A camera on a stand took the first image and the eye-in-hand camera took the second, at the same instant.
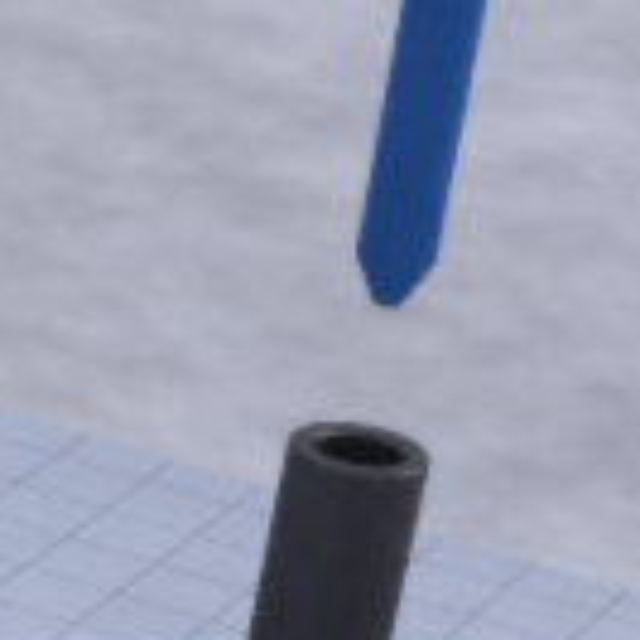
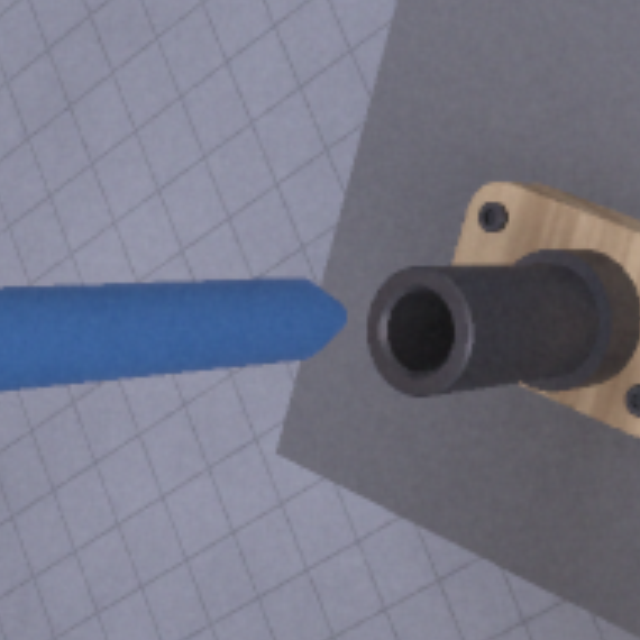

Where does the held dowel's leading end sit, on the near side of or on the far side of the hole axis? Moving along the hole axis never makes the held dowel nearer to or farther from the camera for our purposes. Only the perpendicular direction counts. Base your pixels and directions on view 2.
Near side
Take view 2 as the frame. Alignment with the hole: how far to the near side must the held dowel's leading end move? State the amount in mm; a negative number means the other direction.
-2.4
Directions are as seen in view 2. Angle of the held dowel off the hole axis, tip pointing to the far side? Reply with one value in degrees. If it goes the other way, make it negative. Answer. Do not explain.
-1.8
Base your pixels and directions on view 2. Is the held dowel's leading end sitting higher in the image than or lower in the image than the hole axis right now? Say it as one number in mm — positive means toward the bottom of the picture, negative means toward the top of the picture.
-2.5
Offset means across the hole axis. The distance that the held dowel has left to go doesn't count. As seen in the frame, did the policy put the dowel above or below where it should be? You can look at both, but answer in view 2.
Above
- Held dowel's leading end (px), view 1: (387, 302)
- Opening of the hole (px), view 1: (359, 447)
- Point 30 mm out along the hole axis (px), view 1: (413, 189)
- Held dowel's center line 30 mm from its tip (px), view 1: (437, 39)
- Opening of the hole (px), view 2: (416, 331)
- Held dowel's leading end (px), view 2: (335, 316)
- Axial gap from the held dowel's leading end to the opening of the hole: 15.8 mm
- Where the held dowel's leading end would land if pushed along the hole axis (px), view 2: (431, 310)
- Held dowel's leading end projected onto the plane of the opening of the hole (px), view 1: (358, 436)
